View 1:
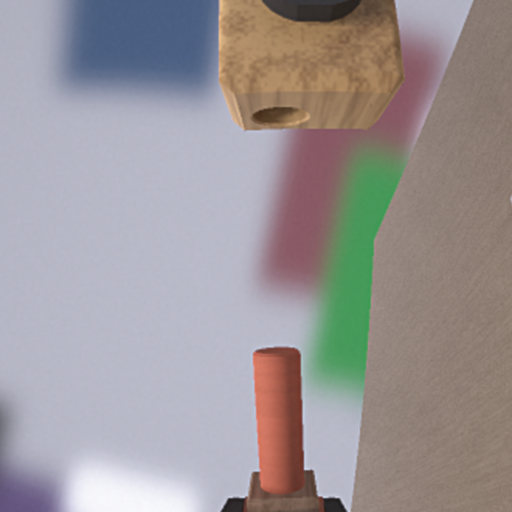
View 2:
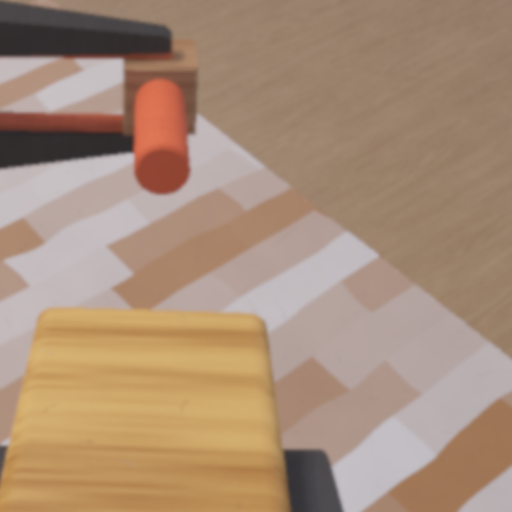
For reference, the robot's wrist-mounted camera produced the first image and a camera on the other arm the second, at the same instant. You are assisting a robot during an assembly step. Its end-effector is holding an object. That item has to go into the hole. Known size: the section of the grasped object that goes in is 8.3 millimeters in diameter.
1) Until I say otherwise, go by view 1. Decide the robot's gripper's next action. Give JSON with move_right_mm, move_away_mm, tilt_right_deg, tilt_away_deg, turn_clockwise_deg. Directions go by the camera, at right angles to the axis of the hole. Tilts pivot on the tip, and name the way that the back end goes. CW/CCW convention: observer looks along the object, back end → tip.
{"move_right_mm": 2.0, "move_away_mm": 2.1, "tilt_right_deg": -1, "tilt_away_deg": 2, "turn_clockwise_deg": 0}
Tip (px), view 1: [276, 350]
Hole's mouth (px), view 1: [280, 117]
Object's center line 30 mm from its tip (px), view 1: [283, 503]
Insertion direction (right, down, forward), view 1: [-0.03, -0.98, -0.18]
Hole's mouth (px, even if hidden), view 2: [173, 368]
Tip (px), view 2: [162, 171]
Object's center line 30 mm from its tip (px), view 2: [159, 92]
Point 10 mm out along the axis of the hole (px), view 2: [174, 312]
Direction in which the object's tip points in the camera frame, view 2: [-0.03, 0.41, -0.91]
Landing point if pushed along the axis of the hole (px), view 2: [154, 352]
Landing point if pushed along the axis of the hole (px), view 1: [268, 113]
